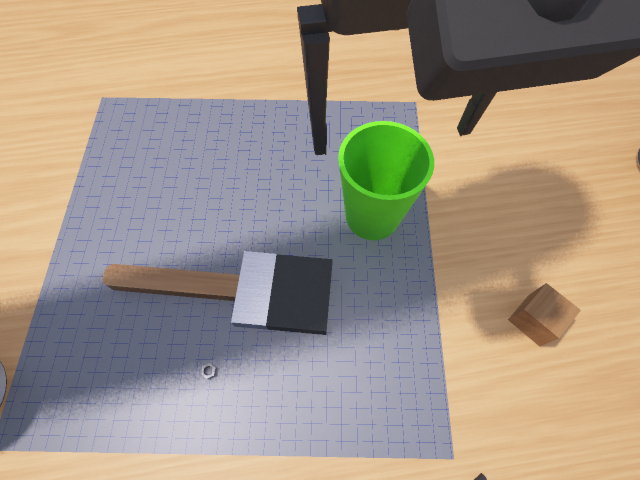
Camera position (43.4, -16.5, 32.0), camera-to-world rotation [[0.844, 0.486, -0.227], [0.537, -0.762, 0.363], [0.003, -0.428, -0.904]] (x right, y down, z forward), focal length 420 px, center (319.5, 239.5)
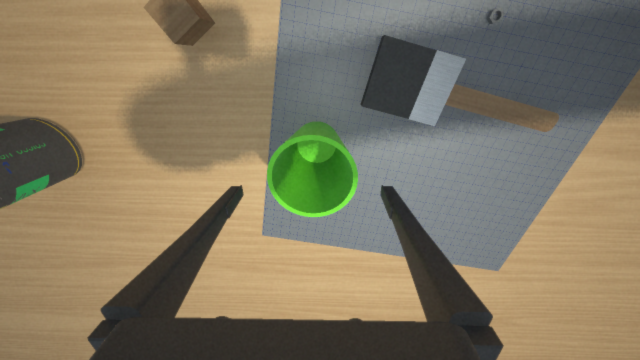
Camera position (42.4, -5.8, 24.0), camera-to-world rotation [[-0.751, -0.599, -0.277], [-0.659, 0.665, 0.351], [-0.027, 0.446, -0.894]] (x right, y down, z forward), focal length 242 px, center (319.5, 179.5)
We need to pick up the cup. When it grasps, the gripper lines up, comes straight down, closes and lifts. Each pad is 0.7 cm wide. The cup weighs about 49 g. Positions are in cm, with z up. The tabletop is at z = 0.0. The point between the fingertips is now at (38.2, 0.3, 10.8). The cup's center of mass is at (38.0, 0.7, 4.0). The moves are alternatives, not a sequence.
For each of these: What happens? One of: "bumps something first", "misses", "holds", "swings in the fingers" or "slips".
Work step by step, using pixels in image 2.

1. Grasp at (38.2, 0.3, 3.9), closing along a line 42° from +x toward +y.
Open fingertips: (267, 152) and (365, 151)
Their height above the table: 3.9 cm
Way in: clear.
The fingers overlap it by 4.4 cm from their tips.
Width at the pads: 6.2 cm
Once gripped, the pads press on it head-on.
Weight: about 49 g
Center of mass: (315, 157), 0.6 cm horizontally from the middle of where it's gripped
The pads can hold that.
Answer: holds

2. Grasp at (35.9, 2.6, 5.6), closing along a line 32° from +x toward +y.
Open fingertips: (268, 186) and (366, 200)
Their height above the table: 5.6 cm
Way in: clear.
The fingers overlap it by 2.7 cm from their tips.
They meet a corner or a slope.
That's too steep for friction to hold.
Answer: slips

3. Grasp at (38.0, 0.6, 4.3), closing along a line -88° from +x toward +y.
Open fingertips: (286, 190) and (349, 119)
Their height above the table: 4.3 cm
Way in: clear.
The fingers overlap it by 4.0 cm from their tips.
Width at the pads: 6.3 cm
Once gripped, the pads press on it head-on.
Weight: about 49 g
Center of mass: (315, 157), 0.0 cm horizontally from the middle of where it's gripped
The pads can hold that.
Answer: holds

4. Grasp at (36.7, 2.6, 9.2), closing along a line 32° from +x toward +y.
Open fingertips: (249, 203) and (365, 220)
Their height above the table: 9.2 cm
Way in: clear.
Between the pads: nothing. They close 0.9 cm short of it.
Answer: misses

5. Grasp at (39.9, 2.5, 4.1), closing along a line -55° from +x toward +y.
Open fingertips: (283, 200) and (286, 109)
Their height above the table: 4.1 cm
Way in: clear.
The fingers overlap it by 4.2 cm from their tips.
They meet a corner or a slope.
That's too steep for friction to hold.
Answer: slips

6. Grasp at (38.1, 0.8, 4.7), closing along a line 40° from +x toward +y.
Open fingertips: (263, 159) and (363, 162)
Their height above the table: 4.7 cm
Way in: clear.
The fingers overlap it by 3.6 cm from their tips.
Width at the pads: 6.2 cm
Once gripped, the pads press on it head-on.
Weight: about 49 g
Center of mass: (315, 157), 0.1 cm horizontally from the middle of where it's gripped
The pads can hold that.
Answer: holds
